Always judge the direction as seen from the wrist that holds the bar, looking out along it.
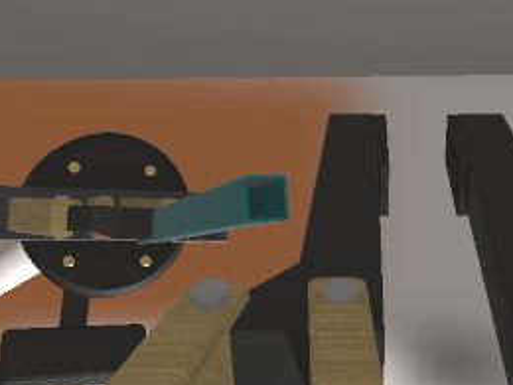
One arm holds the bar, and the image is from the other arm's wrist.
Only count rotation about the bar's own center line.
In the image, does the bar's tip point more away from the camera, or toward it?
toward
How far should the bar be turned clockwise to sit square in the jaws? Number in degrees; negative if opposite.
-5
